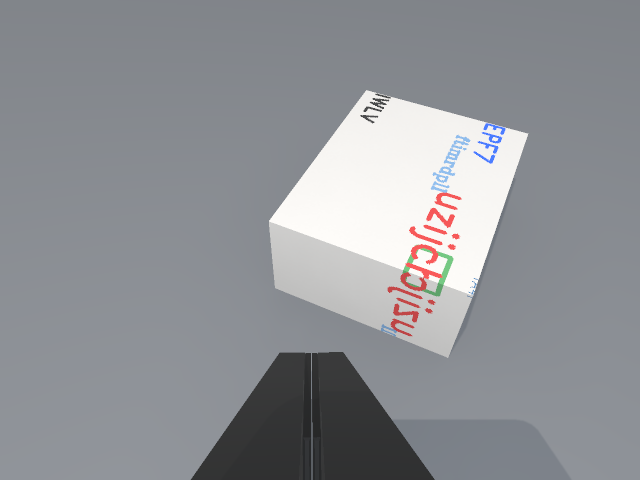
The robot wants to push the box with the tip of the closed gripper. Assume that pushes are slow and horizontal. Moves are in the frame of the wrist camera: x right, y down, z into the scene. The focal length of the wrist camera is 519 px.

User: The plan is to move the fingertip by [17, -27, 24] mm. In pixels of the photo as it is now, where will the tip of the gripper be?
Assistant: [375, 261]

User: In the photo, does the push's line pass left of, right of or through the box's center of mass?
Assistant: Through it

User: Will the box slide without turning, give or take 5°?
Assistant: Yes

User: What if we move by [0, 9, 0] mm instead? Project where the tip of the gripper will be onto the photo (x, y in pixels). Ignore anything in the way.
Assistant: [313, 424]

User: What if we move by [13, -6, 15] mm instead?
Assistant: [360, 345]
